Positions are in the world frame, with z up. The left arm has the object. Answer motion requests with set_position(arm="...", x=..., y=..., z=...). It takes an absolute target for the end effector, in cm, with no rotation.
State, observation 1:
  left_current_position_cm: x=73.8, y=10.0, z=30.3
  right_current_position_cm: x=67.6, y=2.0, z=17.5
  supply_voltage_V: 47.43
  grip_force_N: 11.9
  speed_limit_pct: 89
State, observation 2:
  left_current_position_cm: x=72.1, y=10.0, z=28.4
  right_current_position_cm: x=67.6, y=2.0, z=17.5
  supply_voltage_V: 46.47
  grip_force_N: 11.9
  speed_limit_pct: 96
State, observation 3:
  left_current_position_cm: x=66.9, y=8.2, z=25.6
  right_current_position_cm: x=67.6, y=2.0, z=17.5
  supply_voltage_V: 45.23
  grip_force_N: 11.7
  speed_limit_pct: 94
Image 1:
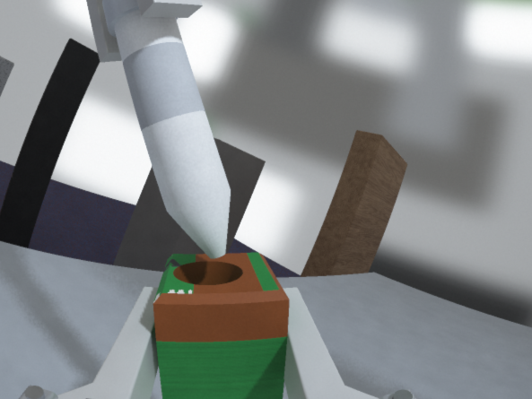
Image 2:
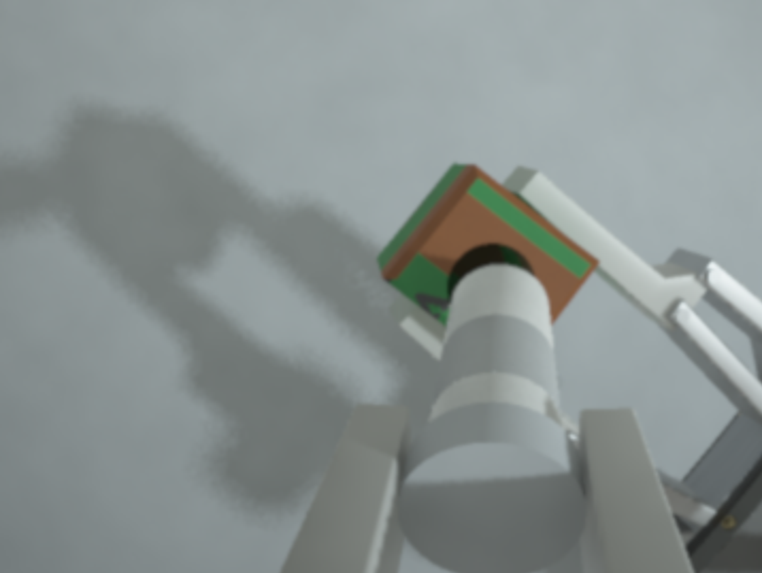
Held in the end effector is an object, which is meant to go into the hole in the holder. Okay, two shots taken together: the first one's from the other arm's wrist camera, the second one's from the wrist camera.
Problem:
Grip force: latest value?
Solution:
11.7 N
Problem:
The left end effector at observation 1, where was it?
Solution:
x=73.8, y=10.0, z=30.3
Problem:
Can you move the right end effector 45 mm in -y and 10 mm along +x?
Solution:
set_position(arm="right", x=68.6, y=-2.5, z=17.5)
